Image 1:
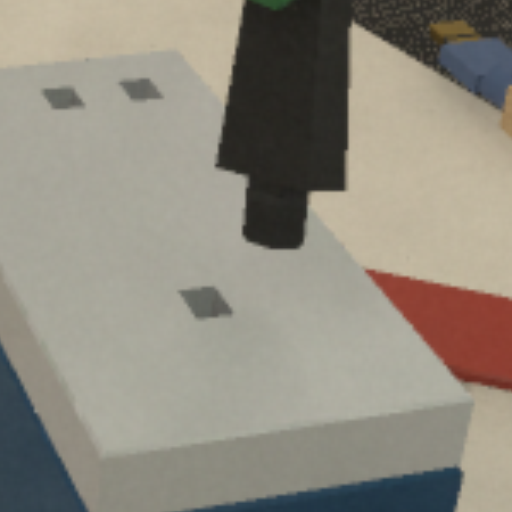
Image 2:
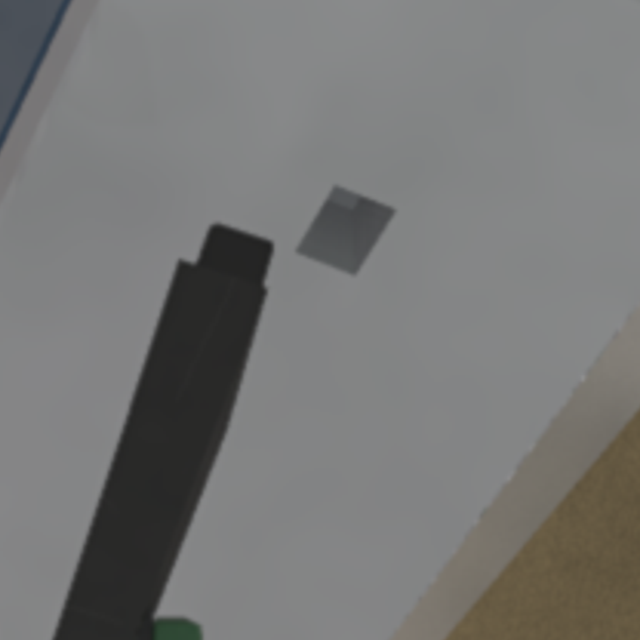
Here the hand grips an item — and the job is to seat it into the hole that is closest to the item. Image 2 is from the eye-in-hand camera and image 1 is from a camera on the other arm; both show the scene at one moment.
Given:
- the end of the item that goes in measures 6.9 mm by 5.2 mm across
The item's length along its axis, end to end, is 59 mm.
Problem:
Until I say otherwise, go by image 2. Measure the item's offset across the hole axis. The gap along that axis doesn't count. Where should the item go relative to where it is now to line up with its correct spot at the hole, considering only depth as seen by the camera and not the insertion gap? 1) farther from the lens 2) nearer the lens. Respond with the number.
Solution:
1
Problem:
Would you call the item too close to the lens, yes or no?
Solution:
Yes
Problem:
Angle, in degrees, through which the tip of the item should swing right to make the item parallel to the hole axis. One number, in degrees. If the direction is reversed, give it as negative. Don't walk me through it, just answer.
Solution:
-16
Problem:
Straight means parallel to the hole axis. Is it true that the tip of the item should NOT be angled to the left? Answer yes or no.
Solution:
no
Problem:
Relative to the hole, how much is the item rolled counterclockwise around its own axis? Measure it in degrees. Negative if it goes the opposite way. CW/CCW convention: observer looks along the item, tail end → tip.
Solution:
14
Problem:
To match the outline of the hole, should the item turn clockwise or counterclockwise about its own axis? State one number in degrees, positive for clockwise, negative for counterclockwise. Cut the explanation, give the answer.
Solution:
14
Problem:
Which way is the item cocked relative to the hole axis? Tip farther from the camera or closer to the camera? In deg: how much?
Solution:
14° closer
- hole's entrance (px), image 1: (206, 302)
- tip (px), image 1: (272, 244)
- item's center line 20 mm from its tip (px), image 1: (286, 101)
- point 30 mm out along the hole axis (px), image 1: (229, 113)
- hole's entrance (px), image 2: (345, 231)
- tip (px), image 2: (238, 254)
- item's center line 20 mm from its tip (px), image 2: (162, 462)
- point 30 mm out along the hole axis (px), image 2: (354, 480)
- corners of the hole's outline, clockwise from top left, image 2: (334, 184), (397, 209), (355, 276), (294, 252)
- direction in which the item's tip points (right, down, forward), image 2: [0.27, -0.82, 0.50]
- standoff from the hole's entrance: 7.9 mm
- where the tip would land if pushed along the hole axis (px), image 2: (239, 194)
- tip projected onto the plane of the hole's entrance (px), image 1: (265, 292)
